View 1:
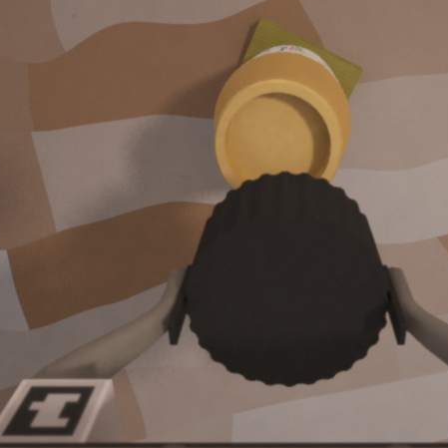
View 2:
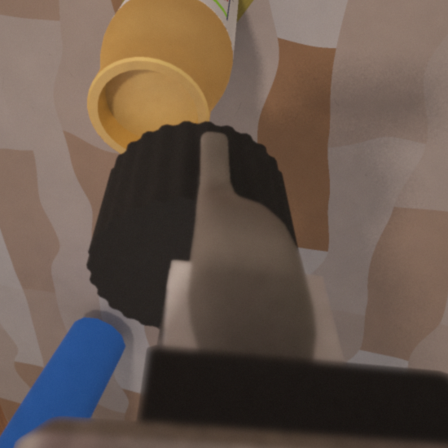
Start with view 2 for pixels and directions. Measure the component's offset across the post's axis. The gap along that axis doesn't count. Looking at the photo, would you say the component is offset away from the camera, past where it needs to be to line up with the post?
No
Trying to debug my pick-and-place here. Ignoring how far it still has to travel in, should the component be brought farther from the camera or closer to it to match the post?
Farther
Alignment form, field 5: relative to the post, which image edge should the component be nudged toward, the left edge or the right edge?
Left edge
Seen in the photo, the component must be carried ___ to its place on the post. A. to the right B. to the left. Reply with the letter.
B
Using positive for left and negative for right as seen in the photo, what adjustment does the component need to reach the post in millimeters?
+23.0 mm
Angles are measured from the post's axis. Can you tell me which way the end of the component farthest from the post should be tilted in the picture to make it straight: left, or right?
Left
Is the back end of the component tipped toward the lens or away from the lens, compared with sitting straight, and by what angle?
Toward the lens, 2°
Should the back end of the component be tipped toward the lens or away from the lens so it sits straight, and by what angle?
Away from the lens, 2°
